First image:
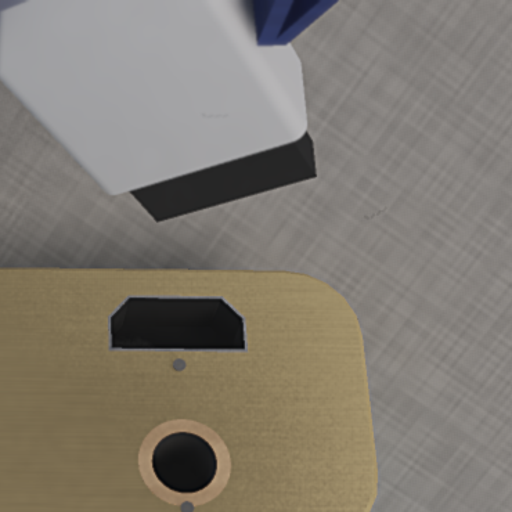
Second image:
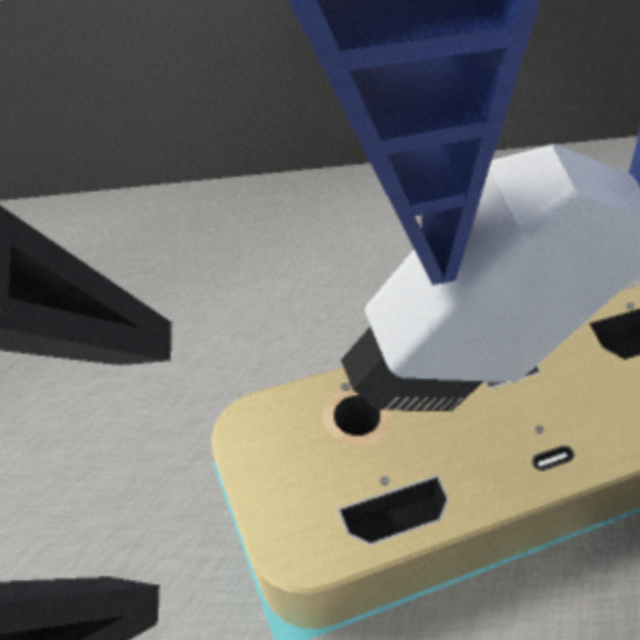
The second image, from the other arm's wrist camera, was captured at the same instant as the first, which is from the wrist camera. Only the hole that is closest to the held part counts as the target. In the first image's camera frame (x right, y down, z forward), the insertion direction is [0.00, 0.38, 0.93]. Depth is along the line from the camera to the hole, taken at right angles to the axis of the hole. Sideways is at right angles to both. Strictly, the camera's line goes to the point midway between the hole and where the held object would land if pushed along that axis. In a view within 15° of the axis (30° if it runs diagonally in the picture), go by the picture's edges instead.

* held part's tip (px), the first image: [233, 171]
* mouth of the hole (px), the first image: [176, 323]
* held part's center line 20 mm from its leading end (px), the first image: [167, 85]
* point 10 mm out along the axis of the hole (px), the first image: [186, 294]
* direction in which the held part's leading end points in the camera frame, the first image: [0.53, 0.35, 0.77]
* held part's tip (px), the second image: [406, 387]
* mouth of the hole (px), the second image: [397, 512]
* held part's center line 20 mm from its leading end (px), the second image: [486, 307]
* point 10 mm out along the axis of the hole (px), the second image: [399, 492]
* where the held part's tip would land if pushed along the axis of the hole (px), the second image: [395, 504]
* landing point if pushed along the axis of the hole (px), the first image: [176, 332]
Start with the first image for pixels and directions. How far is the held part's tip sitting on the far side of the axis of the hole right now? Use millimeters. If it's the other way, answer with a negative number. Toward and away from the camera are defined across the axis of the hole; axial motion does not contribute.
-2
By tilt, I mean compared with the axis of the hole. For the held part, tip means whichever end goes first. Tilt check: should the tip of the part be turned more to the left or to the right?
left
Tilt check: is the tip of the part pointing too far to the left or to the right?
right
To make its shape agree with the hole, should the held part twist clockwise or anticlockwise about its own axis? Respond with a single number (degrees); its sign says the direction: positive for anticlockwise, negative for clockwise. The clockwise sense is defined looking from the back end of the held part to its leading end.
0
